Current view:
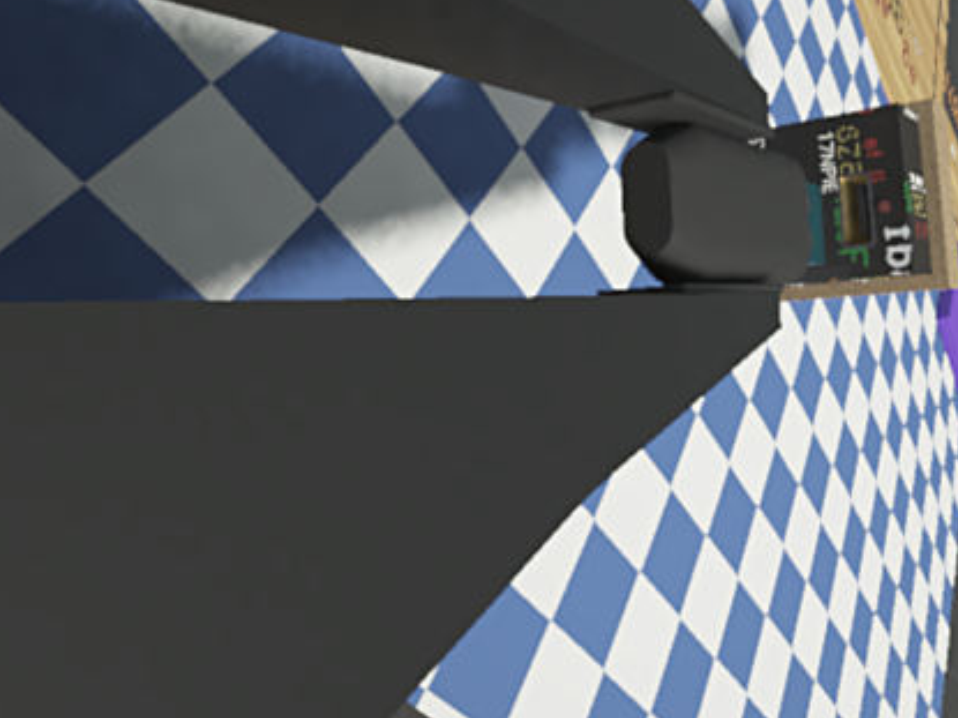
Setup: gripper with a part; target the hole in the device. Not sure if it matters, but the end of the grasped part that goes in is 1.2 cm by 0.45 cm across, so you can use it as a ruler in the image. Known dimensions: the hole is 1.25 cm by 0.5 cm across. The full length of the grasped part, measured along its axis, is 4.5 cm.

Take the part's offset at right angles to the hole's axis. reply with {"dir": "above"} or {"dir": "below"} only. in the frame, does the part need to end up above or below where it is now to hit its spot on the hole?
{"dir": "above"}
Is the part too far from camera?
No
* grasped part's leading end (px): (809, 225)
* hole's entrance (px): (856, 210)
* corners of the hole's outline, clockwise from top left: (840, 178), (866, 174), (872, 243), (845, 246)
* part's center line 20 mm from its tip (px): (752, 216)
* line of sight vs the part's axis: 22.2°
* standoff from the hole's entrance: 25.4 mm
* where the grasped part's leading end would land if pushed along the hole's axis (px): (862, 234)
